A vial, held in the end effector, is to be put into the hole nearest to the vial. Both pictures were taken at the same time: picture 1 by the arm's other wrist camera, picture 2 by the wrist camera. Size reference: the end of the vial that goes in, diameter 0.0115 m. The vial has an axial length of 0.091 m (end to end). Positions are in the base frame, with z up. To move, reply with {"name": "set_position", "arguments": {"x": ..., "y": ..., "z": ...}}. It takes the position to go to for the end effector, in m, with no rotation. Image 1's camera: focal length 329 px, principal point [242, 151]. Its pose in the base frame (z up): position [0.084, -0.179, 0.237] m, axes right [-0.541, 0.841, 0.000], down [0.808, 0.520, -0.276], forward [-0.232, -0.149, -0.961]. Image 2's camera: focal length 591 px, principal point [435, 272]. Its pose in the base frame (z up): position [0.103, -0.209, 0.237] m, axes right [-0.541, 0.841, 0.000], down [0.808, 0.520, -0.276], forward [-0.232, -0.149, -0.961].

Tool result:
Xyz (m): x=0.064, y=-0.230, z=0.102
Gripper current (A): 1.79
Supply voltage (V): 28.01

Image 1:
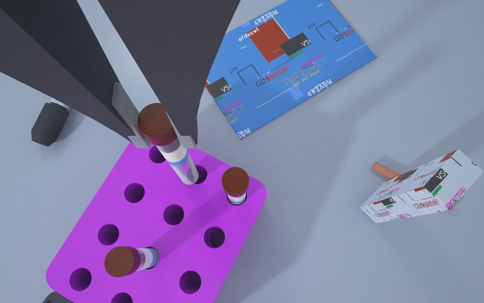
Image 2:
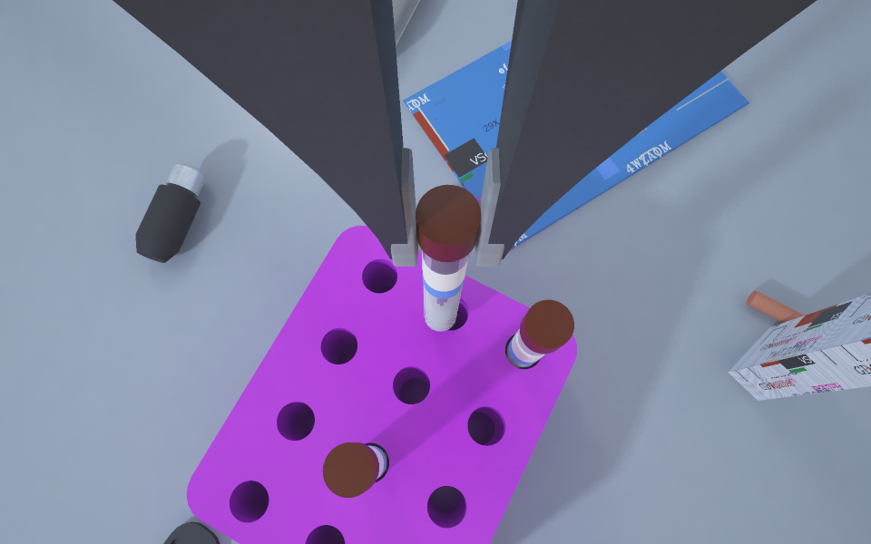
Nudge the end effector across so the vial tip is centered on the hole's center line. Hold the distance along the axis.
{"name": "set_position", "arguments": {"x": 0.060, "y": -0.228, "z": 0.102}}
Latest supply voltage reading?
28.01 V
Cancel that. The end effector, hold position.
{"name": "set_position", "arguments": {"x": 0.064, "y": -0.230, "z": 0.102}}
